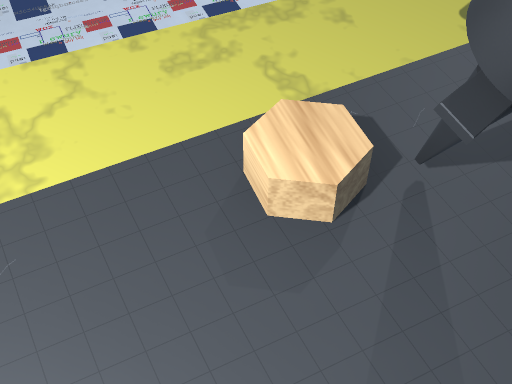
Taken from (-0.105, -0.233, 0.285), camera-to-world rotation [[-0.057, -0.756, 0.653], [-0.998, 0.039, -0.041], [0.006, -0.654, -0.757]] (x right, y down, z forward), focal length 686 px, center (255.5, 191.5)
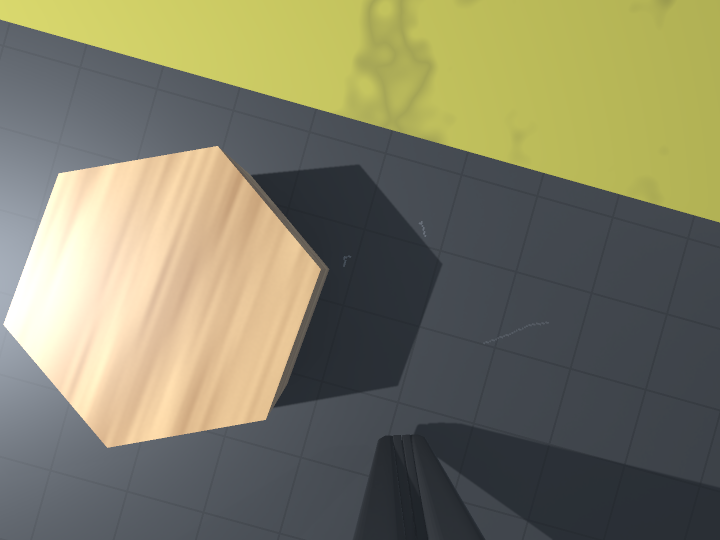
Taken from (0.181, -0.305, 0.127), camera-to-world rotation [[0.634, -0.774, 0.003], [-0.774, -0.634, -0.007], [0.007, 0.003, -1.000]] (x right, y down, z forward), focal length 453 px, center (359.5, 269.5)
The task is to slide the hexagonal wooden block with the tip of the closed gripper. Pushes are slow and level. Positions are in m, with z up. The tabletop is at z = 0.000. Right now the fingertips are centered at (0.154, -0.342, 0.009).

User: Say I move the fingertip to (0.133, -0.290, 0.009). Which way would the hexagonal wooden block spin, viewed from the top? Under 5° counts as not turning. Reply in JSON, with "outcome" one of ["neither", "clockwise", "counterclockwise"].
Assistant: {"outcome": "clockwise"}

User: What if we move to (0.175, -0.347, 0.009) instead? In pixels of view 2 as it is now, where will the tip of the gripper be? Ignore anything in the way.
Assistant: (469, 388)
